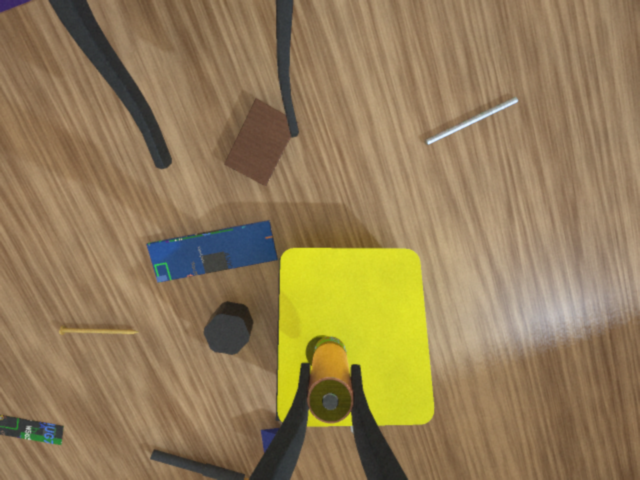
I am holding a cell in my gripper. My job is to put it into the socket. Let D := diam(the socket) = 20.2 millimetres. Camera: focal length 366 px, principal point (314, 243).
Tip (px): (330, 352)
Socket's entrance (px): (322, 352)
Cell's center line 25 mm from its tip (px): (330, 366)
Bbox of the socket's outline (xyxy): [305, 335, 339, 370]
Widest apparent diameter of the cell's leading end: 32 px
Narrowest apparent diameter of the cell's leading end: 32 px
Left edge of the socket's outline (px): (305, 352)
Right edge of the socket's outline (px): (339, 352)
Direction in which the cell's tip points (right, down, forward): [0.04, 0.00, 1.00]
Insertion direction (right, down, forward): [-0.05, 0.29, 0.96]
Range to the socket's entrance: 22.7 cm
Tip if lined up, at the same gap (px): (323, 352)
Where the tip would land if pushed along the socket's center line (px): (328, 352)
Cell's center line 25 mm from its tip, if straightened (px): (334, 351)
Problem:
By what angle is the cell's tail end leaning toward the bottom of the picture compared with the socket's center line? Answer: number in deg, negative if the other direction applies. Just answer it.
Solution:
16.6
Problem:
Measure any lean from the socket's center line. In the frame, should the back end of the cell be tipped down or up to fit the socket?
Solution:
up
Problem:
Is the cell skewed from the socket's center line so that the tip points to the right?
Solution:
Yes
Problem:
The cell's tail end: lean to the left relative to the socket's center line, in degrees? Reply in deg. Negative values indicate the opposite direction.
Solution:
5.2
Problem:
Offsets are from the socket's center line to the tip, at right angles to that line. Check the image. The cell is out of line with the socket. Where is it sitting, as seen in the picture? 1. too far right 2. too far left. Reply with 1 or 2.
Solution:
1
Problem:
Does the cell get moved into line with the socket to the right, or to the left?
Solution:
left
